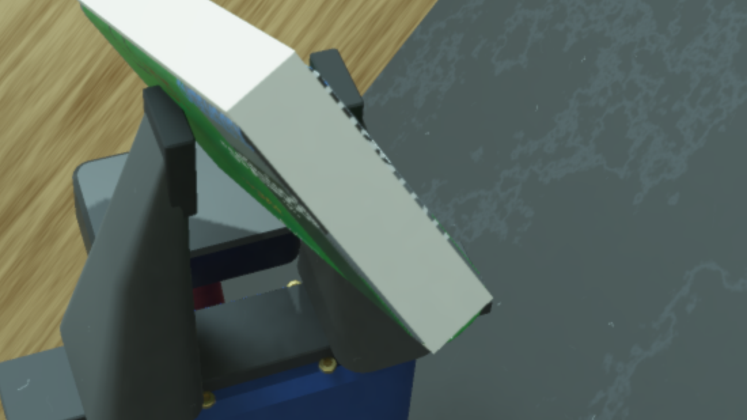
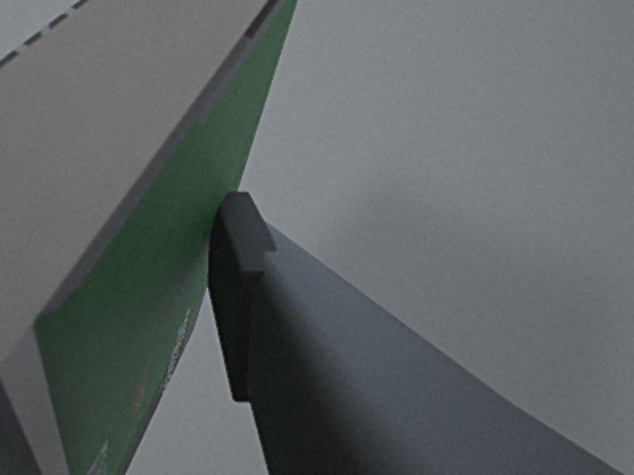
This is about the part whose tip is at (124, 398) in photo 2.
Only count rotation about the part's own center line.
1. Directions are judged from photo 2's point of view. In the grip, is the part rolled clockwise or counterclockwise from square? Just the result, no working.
clockwise
